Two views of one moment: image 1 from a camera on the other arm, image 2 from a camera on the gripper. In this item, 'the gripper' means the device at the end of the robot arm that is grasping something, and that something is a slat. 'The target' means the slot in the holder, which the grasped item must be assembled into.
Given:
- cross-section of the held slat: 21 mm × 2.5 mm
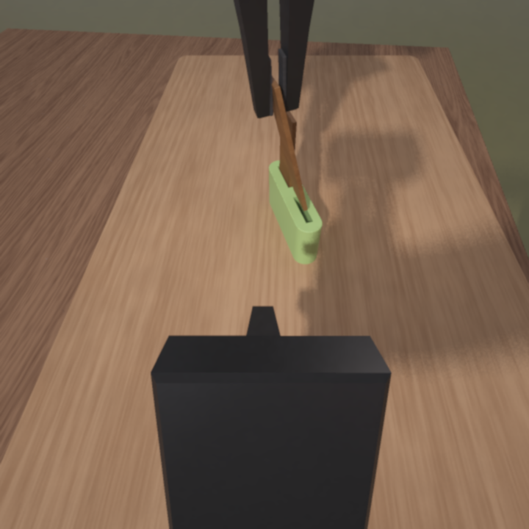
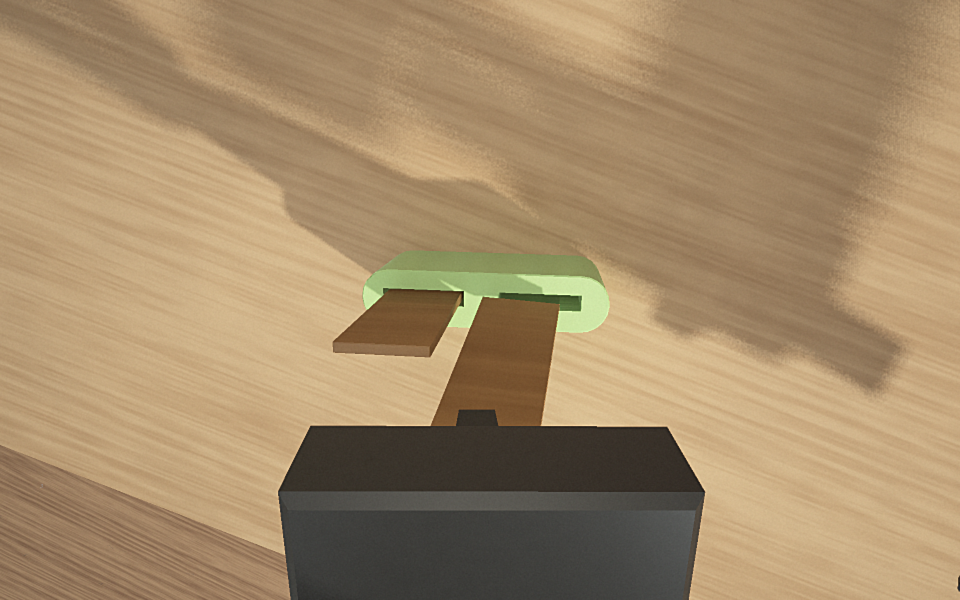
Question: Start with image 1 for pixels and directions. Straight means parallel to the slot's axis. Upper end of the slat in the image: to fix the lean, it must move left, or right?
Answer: right

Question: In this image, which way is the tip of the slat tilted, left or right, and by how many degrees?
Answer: Right, 14 degrees

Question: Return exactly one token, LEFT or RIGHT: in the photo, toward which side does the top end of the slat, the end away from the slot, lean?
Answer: LEFT

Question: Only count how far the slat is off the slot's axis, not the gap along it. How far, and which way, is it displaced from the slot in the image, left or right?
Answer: 1.9 mm left

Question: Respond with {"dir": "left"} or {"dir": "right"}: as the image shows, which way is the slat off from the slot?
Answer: {"dir": "left"}

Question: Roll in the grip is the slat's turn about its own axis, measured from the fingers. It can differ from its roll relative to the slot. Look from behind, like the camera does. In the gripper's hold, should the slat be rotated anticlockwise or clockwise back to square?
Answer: It should be rotated anticlockwise by 2 degrees.

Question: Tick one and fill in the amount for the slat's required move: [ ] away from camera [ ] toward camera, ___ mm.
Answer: Toward camera, 4.6 mm

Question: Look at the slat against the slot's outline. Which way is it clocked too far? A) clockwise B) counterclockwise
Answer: A
